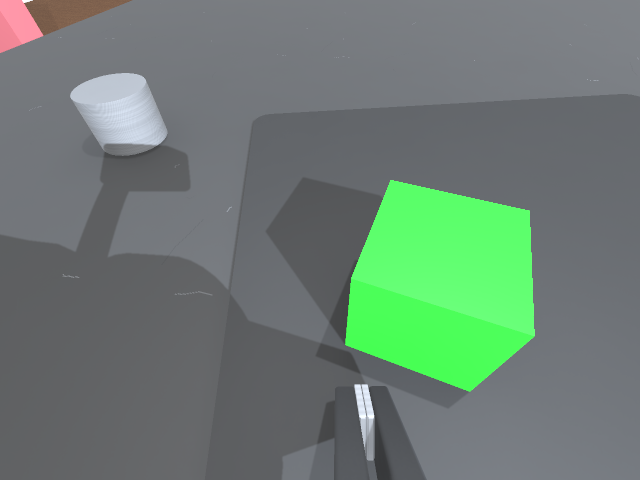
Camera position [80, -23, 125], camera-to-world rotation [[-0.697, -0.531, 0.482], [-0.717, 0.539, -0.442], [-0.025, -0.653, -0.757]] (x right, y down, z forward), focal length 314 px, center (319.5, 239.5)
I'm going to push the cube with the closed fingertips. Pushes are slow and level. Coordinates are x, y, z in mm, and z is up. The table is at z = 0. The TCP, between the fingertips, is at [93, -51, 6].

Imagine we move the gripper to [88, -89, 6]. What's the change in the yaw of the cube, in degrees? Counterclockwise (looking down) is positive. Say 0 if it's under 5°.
25

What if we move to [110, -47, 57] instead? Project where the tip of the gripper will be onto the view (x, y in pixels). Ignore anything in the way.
[313, 305]

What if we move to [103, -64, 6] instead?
[362, 355]
